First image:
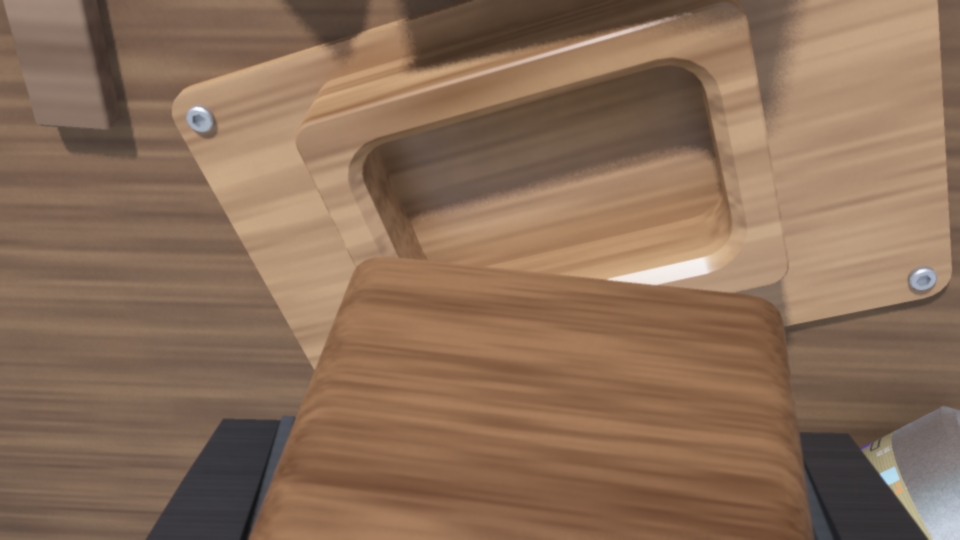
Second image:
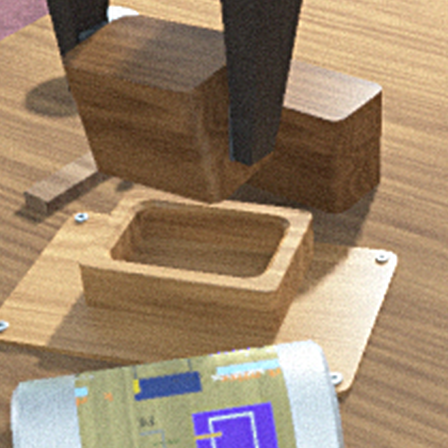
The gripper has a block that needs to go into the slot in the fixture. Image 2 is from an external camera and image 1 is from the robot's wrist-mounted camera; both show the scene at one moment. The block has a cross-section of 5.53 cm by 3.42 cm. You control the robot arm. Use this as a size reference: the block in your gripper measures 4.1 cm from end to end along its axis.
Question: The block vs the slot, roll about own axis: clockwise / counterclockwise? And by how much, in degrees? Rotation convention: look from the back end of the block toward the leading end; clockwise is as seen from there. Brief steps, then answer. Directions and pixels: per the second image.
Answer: Across its leading end, its midline runs from (151, 188) to (215, 133)
Matched to the slot, that would run from (167, 190) to (200, 131)
So it's rolled about 20° clockwise
Final answer: 20 degrees clockwise

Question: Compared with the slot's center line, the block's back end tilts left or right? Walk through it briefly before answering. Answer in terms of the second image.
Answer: Leading end at (184, 160)
30 mm back along its center line: (162, 81)
If it were straight, that would be at (175, 77)
The difference has a component of 13.1 px left
At about 3.16 px/mm, that's 13.1 / 3.16 = 4.1 mm
Its back end leans asin(4.1 / 30) = 8° that way, so its leading end points right
Final answer: Left

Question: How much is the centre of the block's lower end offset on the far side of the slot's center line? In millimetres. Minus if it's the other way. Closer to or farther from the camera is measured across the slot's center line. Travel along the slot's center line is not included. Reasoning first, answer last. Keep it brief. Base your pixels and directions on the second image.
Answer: The second image: leading end at (184, 160), slot at (197, 237)
The first image: leading end at (555, 367), slot at (547, 207)
Let g be the gap along the axis, d the offset away from the second image's camera, and s the offset to the right in the second image
s ≈ -1.9 mm
In the second image it looks 25.9 mm out along the axis: 0.83 g + 0.56 d = 25.9
In the first image it looks 21.7 mm out along the axis: 0.51 g - 0.66 d - 0.55 s = 21.7
Solving: g = 34.4 mm, d = -4.7 mm
Final answer: -4.7

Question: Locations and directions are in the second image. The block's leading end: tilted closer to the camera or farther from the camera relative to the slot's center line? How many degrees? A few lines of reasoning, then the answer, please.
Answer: If it were straight, the block would be seen about 60° from end-on
It's seen about 58° from end-on
Its back end leans 60 - 58 = 2° closer to the camera, so its leading end points farther from the camera
Final answer: 2 degrees farther

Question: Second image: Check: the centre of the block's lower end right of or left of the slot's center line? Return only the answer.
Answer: Left

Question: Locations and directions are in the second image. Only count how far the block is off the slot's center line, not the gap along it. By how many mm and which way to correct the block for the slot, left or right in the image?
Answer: 1.9 mm right
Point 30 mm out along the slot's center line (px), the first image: (544, 318)
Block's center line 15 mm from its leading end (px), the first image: (544, 455)
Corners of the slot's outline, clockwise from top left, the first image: (347, 158), (700, 60), (740, 256), (425, 326)
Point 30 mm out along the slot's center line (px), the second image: (190, 163)
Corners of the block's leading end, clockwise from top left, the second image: (90, 170), (154, 117), (279, 149), (217, 207)
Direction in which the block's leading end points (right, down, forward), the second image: [0.16, 0.73, 0.67]
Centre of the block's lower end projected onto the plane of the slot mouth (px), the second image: (193, 245)
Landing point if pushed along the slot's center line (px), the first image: (556, 233)
